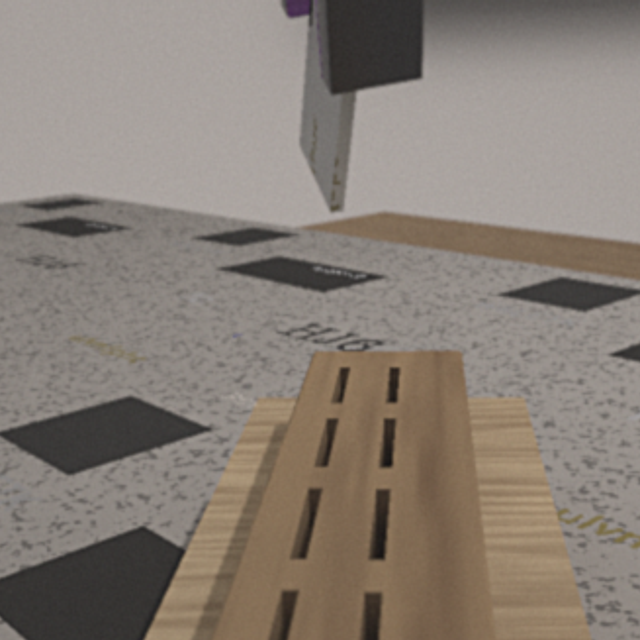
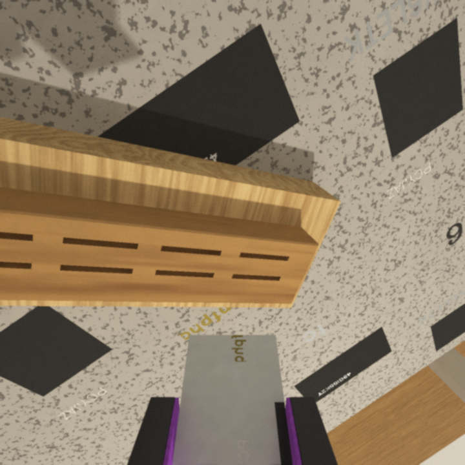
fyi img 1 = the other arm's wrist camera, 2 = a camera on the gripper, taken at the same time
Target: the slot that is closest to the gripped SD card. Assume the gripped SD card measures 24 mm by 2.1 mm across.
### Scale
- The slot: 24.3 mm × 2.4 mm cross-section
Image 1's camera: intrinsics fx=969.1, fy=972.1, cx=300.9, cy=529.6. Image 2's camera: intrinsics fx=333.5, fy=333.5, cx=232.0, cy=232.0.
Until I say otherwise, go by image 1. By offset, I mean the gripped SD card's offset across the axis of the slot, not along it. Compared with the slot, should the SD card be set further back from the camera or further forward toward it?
Further forward
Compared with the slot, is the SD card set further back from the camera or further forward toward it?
Further back
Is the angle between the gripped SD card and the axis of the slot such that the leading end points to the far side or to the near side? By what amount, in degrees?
far side, 18°
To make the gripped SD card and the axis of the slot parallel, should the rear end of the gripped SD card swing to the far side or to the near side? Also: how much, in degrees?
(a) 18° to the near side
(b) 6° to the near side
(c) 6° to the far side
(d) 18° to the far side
d
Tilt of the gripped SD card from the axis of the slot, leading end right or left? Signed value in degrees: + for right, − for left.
-7
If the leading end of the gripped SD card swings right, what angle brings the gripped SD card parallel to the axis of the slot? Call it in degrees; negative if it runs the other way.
7
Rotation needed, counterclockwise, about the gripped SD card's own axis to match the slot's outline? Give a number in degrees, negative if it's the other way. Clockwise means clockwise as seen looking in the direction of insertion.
-18
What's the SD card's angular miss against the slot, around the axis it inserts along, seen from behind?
18 degrees counterclockwise
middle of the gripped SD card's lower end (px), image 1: (320, 177)
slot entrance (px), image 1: (327, 441)
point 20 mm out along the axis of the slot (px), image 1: (323, 331)
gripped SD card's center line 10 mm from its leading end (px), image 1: (325, 115)
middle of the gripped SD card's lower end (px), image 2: (232, 336)
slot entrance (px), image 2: (192, 250)
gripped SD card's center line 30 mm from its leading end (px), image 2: (232, 456)
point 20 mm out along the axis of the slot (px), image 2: (205, 282)
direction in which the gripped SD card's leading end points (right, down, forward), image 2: [0.00, -0.56, 0.83]
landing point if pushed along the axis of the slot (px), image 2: (195, 251)
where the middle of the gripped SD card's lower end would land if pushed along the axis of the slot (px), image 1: (327, 439)
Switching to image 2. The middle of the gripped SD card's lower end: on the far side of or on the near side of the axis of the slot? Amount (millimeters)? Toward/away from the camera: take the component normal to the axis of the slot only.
far side, 0.6 mm
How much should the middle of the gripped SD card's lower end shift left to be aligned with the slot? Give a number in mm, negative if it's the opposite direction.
0.9
